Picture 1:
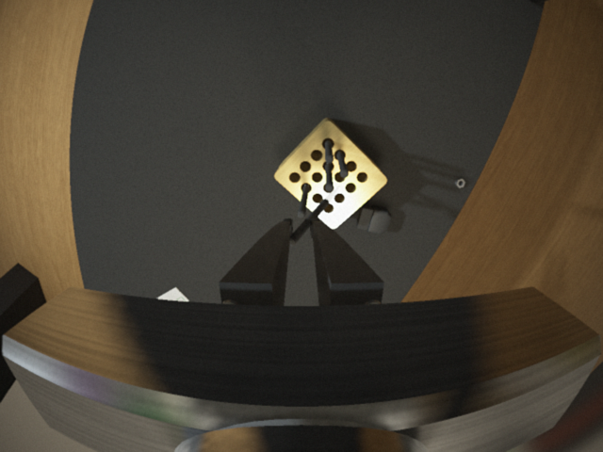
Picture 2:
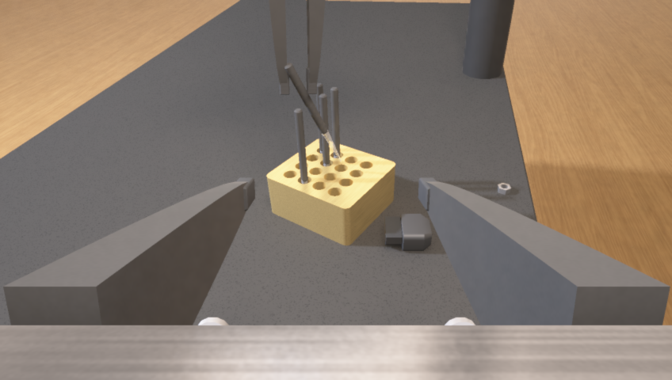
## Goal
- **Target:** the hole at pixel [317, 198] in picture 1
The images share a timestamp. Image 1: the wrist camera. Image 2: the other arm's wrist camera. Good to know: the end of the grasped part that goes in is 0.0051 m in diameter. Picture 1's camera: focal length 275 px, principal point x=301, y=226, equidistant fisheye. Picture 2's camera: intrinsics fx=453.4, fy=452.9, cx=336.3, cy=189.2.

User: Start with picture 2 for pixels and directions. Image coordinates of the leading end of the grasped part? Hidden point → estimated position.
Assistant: x=341, y=161
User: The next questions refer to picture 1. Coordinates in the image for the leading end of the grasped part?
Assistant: x=339, y=186
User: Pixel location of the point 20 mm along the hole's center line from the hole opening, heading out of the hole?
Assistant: x=317, y=206
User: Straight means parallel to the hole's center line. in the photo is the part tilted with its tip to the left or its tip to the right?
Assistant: right
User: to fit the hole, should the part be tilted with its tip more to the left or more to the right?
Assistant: left
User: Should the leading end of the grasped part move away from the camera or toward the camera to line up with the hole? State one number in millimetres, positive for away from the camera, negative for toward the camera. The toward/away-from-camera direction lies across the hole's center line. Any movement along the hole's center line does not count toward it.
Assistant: +14.7
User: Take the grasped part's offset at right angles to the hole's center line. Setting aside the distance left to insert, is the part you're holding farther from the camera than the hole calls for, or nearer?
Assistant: Nearer
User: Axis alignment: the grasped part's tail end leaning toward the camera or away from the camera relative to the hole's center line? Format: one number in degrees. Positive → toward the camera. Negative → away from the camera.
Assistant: -5
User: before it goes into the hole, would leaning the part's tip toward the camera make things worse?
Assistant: yes
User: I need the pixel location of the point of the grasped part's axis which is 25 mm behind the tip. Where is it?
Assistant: x=329, y=197
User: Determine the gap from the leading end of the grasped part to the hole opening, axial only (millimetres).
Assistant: 9.7 mm
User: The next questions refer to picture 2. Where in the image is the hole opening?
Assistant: x=319, y=185
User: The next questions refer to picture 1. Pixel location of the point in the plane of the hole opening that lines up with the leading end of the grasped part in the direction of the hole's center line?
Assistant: x=338, y=182
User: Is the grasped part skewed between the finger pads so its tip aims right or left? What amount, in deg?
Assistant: Right, 26 degrees
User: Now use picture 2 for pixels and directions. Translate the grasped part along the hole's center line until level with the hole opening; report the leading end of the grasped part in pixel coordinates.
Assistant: x=341, y=171
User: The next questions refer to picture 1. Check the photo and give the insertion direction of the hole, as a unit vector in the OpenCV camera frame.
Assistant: [0.08, -0.46, 0.89]
